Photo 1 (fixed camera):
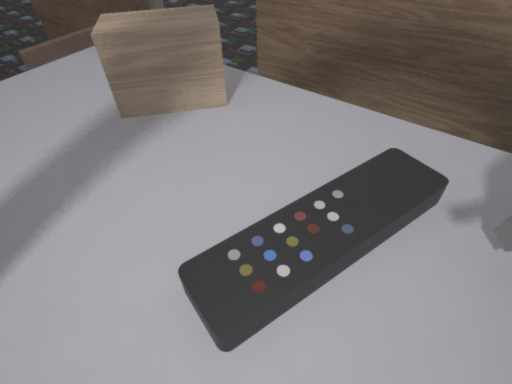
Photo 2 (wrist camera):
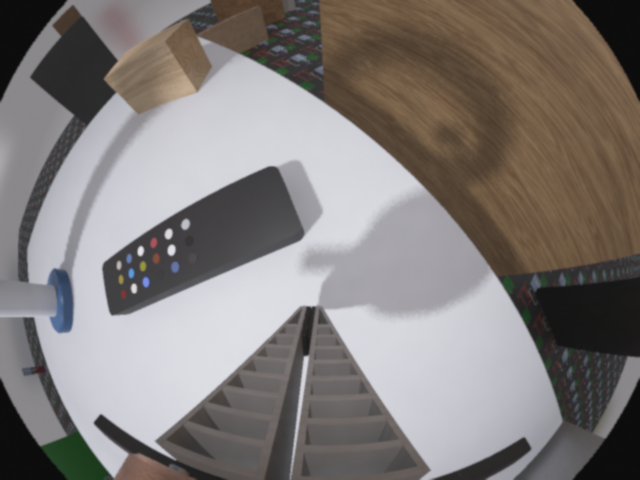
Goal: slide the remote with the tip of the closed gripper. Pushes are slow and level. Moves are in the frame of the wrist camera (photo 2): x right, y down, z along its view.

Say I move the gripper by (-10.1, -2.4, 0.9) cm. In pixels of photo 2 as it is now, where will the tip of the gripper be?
(167, 265)

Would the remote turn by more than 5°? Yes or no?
No

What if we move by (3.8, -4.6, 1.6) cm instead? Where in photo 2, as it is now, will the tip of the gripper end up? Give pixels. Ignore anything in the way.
(373, 233)
